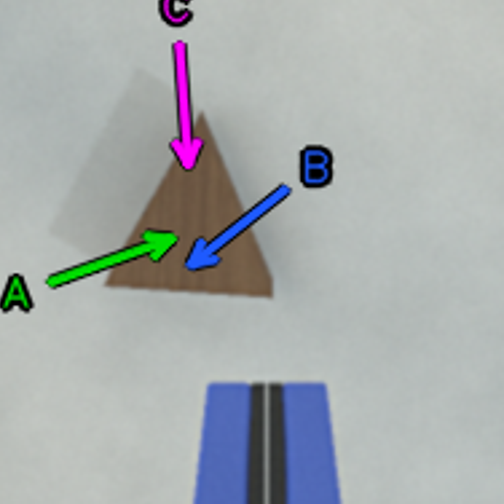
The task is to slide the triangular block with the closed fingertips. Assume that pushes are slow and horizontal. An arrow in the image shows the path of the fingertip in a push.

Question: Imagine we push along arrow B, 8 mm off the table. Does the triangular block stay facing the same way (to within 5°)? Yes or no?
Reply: No

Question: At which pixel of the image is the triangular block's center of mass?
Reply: [193, 229]

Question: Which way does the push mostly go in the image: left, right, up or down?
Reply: left

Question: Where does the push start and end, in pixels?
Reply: From [285, 190] to [191, 264]
